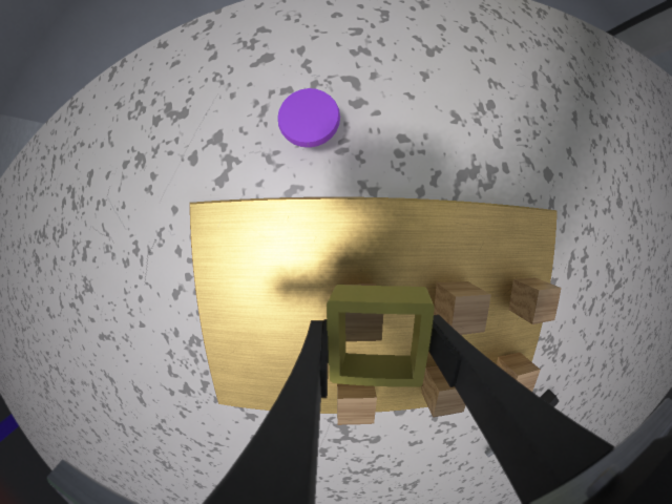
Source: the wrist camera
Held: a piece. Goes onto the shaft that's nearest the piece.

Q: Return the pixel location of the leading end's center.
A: (379, 326)
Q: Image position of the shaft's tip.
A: (360, 321)
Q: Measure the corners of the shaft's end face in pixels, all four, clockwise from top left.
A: (337, 300), (384, 299), (381, 340), (337, 341)
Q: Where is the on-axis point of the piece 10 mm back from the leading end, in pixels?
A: (378, 342)
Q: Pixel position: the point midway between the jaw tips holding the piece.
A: (376, 330)
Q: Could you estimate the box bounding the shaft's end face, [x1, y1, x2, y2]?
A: [337, 299, 384, 341]
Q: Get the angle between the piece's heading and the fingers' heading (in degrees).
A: 11
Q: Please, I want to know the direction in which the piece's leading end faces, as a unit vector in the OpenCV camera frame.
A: [0.17, -0.22, 0.96]
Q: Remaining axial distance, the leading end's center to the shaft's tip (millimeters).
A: 6.1 mm
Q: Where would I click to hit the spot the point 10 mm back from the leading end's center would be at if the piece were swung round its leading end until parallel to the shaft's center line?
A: (384, 340)
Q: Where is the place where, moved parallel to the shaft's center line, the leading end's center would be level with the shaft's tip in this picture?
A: (376, 319)
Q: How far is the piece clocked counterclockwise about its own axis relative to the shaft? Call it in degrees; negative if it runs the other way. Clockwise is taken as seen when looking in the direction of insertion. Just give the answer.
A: 1
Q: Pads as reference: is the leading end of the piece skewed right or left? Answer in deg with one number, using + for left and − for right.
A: -10
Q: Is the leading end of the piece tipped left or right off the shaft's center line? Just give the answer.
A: right
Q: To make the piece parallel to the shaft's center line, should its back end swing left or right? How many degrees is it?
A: 11° right
